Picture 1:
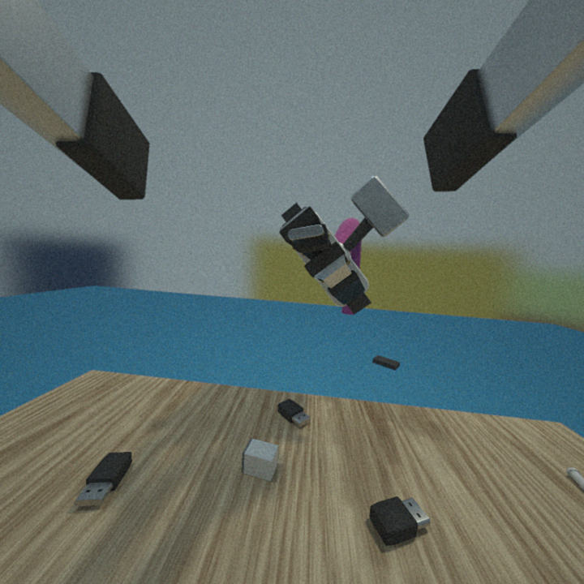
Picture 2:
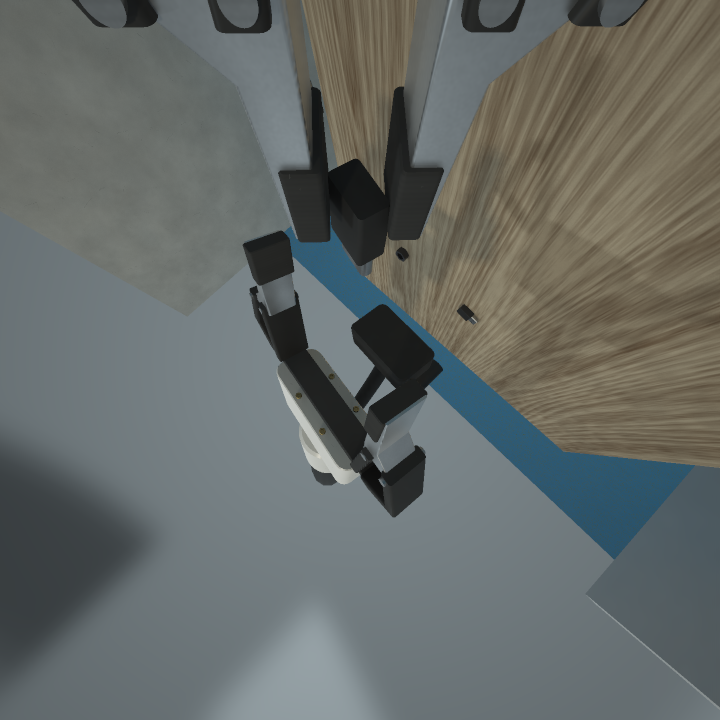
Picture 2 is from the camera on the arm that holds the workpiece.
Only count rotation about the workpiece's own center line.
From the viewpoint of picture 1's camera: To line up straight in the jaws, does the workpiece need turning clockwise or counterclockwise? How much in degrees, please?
Counterclockwise, 29.3°
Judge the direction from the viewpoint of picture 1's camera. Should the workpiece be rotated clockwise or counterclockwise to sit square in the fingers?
Counterclockwise
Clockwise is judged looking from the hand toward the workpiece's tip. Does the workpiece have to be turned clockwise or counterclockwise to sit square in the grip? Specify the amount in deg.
Clockwise, 29.3°
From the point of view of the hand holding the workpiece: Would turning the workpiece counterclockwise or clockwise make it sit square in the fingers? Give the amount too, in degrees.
Clockwise, 29.3°
